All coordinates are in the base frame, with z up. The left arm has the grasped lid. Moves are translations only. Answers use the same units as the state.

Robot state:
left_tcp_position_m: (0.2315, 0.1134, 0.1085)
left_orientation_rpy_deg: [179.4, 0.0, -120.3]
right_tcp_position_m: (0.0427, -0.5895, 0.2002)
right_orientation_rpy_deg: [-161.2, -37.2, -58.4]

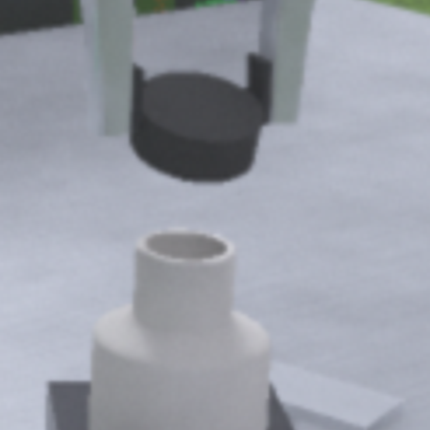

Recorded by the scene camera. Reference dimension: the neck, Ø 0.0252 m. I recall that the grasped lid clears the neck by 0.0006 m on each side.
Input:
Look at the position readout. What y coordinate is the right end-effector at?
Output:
-0.5895
